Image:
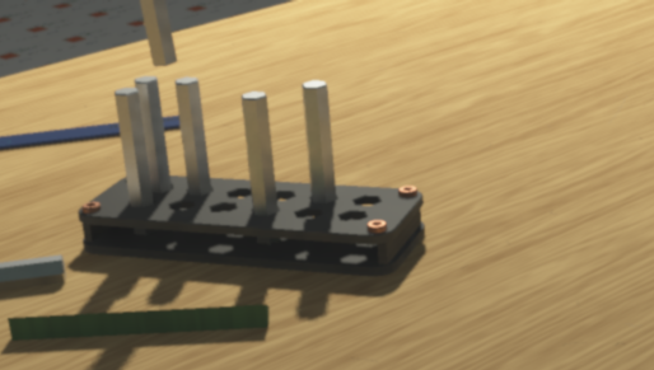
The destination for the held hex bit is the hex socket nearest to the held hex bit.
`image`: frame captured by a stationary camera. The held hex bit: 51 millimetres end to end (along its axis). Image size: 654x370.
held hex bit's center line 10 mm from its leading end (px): (159, 33)

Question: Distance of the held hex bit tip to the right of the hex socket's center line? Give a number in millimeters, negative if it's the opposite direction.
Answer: +0.4
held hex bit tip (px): (165, 62)
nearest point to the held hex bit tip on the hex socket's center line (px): (164, 63)

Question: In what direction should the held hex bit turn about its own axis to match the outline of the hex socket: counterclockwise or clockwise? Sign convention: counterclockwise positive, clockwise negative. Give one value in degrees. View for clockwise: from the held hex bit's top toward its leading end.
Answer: -1
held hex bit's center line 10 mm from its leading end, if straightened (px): (161, 32)
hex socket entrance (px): (182, 204)

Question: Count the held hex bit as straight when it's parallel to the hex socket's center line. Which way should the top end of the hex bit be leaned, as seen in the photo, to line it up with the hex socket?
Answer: Right

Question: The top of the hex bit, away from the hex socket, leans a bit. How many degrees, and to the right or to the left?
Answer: 4° to the left

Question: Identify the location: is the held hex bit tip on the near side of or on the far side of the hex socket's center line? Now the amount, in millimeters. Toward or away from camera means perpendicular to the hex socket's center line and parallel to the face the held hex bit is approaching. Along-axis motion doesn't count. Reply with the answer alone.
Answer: 0.7 mm to the far side

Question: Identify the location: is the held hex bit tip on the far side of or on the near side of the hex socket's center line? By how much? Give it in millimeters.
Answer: 0.7 mm to the far side
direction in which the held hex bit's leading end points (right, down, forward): [0.14, 0.88, 0.45]
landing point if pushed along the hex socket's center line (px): (183, 204)
